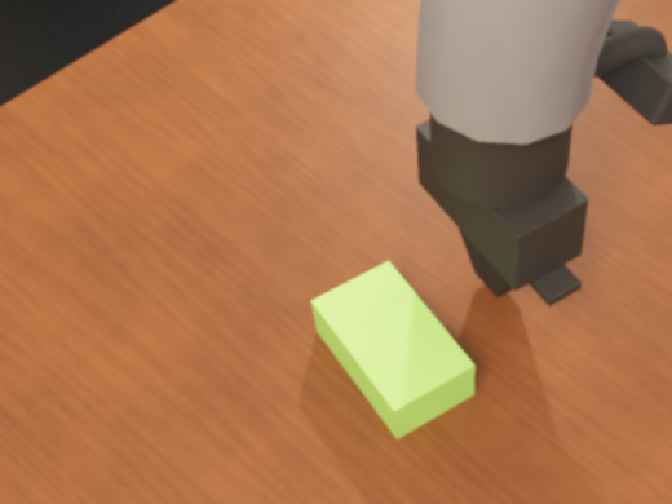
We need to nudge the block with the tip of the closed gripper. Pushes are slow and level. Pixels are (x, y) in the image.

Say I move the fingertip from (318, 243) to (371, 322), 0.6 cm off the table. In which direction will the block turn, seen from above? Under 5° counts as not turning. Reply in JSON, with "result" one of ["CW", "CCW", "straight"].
{"result": "straight"}
